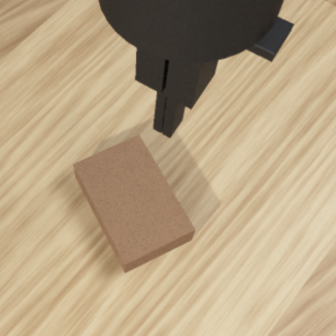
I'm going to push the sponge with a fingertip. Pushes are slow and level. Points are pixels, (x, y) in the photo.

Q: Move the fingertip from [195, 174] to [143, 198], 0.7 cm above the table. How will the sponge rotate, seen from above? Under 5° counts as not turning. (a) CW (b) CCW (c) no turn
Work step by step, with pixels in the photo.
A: In the photo, it goes mostly left.
The center of mass is at [132, 202].
The push's line passes through the center of mass.
Pushing left, through the center of mass, slides it with almost no turn.
Answer: c
